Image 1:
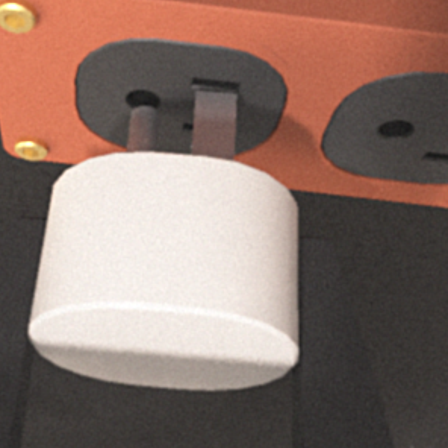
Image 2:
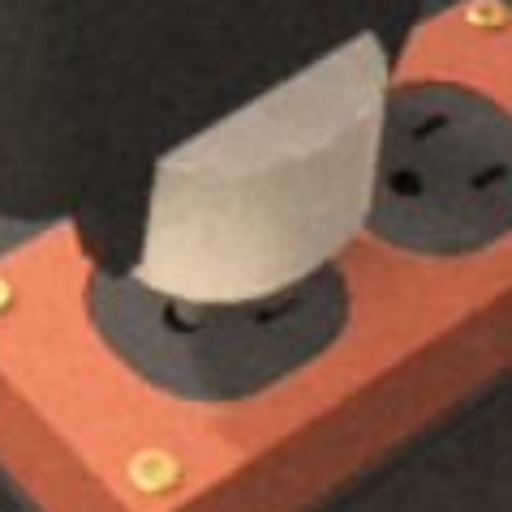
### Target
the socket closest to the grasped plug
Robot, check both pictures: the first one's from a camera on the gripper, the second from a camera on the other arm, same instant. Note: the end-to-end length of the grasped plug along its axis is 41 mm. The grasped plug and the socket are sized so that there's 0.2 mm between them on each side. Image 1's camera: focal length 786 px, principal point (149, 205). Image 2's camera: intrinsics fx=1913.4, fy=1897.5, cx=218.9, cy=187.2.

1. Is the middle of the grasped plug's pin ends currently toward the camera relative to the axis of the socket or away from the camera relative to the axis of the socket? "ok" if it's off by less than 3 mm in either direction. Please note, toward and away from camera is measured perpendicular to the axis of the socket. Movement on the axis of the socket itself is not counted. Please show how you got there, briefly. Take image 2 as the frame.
Image 2: leading end at (225, 291), socket at (217, 296)
Image 1: leading end at (181, 115), socket at (178, 105)
Let g be the gap along the axis, d the offset away from image 2's camera, and s the offset to the right in image 2
s ≈ 1.1 mm
In image 2 it looks 0.9 mm out along the axis: 0.64 g + 0.77 d = 0.9
In image 1 it looks 1.7 mm out along the axis: 0.82 g - 0.39 d + 0.43 s = 1.7
Solving: g = 1.5 mm, d = -0.1 mm
Answer: ok
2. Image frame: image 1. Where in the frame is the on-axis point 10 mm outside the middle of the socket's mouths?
(173, 157)
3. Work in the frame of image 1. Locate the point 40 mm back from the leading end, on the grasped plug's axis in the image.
(162, 348)
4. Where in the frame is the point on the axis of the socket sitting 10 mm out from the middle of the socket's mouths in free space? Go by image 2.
(222, 249)
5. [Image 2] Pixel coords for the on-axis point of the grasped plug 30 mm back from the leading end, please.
(236, 133)
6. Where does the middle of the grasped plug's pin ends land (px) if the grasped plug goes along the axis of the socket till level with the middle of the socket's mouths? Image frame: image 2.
(224, 297)
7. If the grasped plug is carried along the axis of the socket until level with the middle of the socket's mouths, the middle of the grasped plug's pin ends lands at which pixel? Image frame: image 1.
(182, 108)
